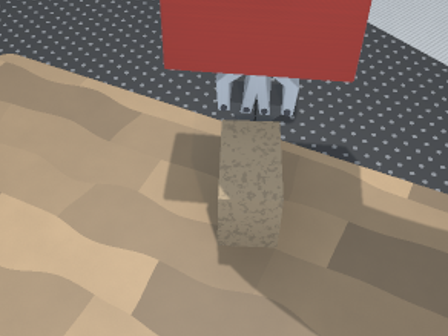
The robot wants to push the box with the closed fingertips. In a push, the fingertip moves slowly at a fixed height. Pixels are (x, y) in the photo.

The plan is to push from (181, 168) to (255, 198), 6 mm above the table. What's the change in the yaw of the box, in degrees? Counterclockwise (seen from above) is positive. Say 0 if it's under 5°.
-25
